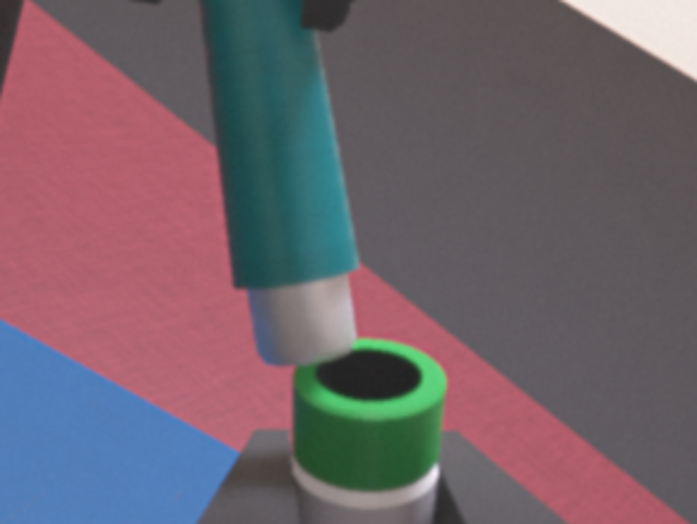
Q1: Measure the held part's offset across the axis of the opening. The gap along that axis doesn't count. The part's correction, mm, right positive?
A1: 5.6 mm
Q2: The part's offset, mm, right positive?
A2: -5.6 mm
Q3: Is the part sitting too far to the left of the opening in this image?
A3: Yes
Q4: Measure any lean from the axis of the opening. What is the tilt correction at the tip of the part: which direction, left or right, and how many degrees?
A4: Left, 10.0°
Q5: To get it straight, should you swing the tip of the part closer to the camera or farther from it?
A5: farther
